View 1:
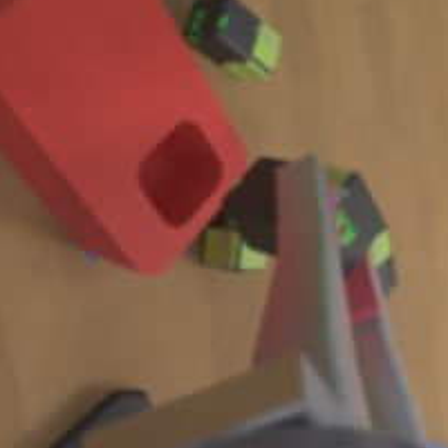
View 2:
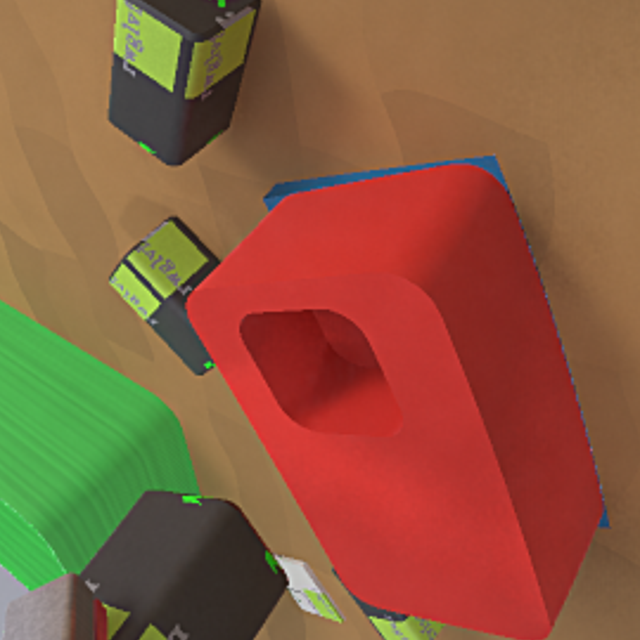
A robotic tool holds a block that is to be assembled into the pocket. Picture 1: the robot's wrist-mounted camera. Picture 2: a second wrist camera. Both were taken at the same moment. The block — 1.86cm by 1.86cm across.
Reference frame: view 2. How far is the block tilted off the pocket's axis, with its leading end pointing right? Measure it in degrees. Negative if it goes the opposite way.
-4
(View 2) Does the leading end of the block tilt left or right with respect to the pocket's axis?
left
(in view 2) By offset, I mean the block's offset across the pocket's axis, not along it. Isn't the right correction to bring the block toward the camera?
No
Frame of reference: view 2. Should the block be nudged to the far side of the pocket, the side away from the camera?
Yes
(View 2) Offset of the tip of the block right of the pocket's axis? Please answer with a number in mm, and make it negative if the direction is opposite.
2.8
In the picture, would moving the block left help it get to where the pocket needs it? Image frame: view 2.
Yes
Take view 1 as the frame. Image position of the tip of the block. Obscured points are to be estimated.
[255, 202]
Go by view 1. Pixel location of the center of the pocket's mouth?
[182, 173]
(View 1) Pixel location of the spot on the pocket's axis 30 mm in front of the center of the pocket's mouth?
[255, 189]
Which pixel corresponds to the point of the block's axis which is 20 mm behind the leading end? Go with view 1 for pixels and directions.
[311, 215]
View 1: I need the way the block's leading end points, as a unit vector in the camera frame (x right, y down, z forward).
[-0.71, -0.04, 0.70]
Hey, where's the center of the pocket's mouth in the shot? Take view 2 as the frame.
[319, 375]
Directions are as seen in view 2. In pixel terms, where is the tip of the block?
[219, 533]
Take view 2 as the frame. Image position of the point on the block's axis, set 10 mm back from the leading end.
[179, 590]
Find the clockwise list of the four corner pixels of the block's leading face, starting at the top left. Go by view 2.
[149, 488], [234, 500], [290, 579], [206, 560]
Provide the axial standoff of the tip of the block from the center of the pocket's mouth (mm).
33.6
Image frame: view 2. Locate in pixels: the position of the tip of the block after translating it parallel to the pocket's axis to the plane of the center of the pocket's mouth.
[340, 377]
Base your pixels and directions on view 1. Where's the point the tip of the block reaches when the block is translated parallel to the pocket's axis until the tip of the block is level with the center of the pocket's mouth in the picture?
[173, 183]
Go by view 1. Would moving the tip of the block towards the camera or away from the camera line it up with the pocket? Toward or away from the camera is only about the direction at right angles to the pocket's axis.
away
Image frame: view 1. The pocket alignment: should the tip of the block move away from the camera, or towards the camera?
away
